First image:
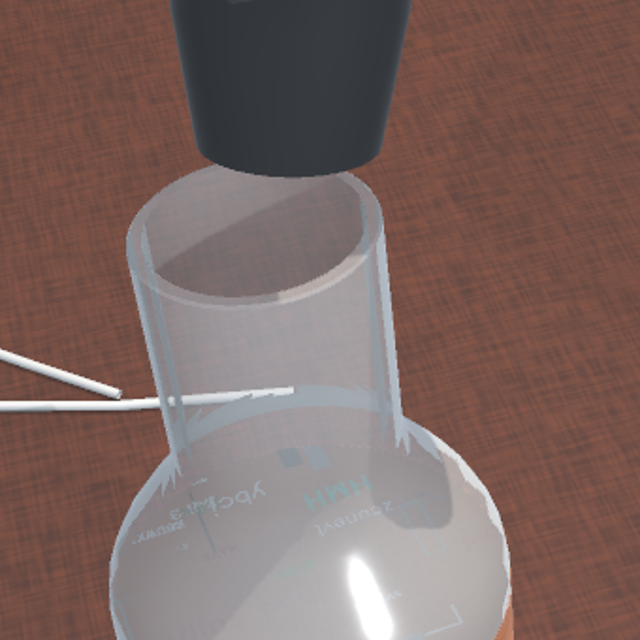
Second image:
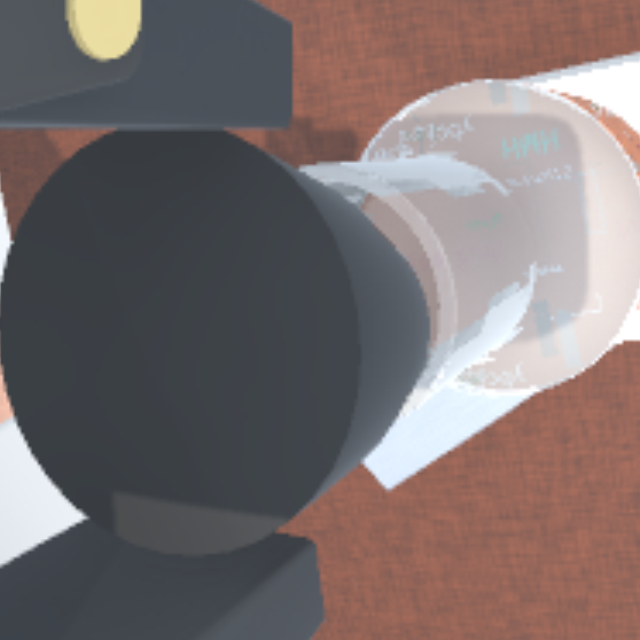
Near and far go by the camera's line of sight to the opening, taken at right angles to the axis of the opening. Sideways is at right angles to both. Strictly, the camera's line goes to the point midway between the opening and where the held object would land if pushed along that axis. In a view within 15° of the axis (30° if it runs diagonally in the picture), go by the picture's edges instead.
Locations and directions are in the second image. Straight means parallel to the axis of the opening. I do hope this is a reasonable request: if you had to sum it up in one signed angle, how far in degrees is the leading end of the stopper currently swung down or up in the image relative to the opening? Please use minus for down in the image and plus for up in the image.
-6°
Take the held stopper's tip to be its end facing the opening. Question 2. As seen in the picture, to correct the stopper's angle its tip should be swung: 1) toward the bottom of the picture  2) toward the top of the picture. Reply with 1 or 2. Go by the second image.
2
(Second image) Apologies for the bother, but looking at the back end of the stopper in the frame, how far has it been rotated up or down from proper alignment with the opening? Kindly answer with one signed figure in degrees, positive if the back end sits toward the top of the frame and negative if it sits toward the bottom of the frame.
+6°
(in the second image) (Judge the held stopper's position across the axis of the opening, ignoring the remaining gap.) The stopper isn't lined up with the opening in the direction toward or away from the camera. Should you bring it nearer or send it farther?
Farther
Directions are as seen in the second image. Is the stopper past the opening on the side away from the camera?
No
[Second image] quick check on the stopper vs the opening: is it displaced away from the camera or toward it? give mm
toward the camera, 5 mm
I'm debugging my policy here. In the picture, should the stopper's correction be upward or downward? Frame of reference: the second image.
Upward
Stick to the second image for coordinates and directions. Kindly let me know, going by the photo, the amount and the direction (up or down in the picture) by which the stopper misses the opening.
Down, 3 mm
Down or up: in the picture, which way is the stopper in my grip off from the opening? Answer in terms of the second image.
down
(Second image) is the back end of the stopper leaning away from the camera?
no
